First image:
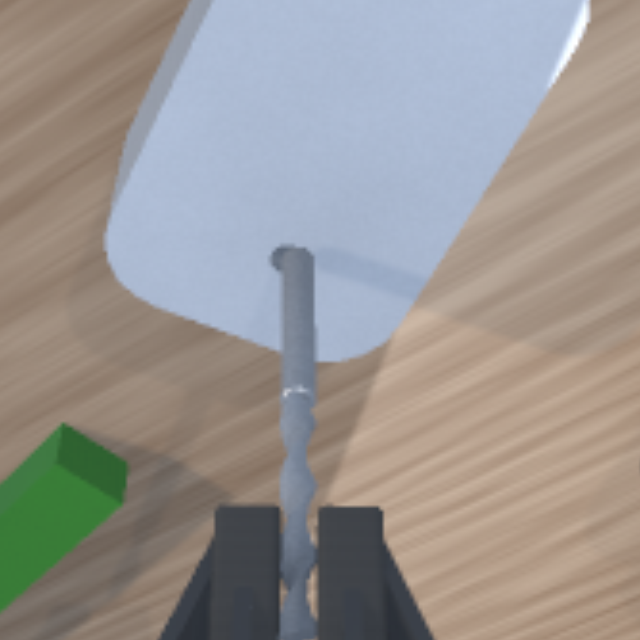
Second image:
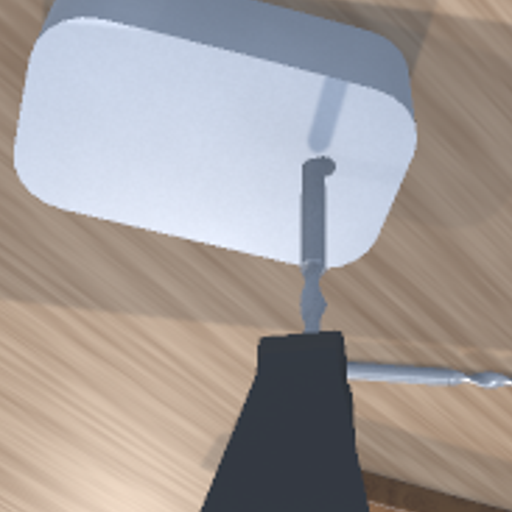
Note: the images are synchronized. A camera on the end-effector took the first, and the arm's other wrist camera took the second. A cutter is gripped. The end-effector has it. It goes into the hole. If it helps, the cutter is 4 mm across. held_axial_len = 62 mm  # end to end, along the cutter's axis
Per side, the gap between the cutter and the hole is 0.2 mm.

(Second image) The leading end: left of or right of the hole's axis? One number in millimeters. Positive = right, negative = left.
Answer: -1.7

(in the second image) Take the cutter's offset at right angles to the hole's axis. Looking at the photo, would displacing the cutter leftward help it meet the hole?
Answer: No

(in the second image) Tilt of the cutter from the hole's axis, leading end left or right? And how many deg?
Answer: 0°

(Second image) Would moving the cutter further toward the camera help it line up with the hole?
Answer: No

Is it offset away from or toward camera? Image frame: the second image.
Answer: Toward

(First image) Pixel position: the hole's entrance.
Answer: (287, 259)

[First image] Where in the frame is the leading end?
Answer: (298, 257)

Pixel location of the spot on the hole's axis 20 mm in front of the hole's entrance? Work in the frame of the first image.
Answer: (284, 357)

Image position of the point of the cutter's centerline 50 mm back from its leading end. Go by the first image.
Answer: (298, 545)

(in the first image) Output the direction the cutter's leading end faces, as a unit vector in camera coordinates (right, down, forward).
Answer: [0.00, -0.64, 0.77]

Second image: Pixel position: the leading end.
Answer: (313, 167)

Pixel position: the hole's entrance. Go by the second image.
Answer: (323, 166)

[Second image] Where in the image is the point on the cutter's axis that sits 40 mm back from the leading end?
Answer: (313, 322)

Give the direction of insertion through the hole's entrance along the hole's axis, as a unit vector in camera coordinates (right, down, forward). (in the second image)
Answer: [0.01, -0.64, 0.77]

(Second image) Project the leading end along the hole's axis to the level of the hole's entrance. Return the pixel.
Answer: (313, 161)

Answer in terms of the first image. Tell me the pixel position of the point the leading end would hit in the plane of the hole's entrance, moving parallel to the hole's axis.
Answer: (298, 250)
